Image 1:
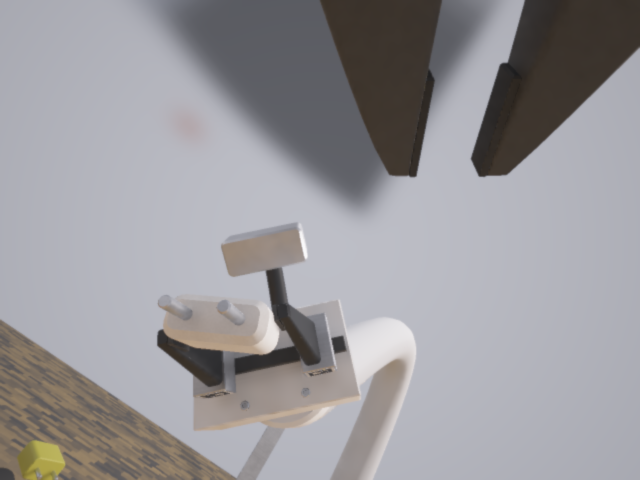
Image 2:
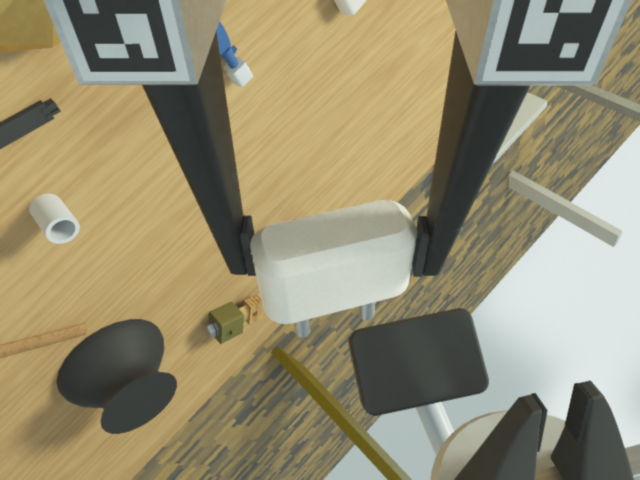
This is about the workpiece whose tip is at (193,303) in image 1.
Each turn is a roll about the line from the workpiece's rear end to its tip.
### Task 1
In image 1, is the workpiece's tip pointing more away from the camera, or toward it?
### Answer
Toward
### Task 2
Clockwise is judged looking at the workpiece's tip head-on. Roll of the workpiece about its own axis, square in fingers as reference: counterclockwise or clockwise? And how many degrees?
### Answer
Clockwise, 17°
